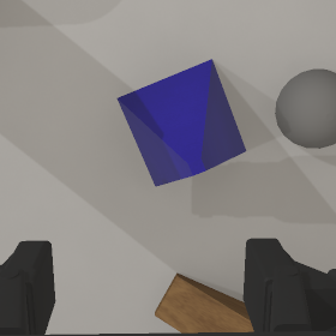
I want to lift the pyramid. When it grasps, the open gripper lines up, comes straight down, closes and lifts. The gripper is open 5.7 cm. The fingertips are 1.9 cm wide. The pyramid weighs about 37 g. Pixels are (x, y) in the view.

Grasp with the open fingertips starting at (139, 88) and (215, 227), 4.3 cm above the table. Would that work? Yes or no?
Yes
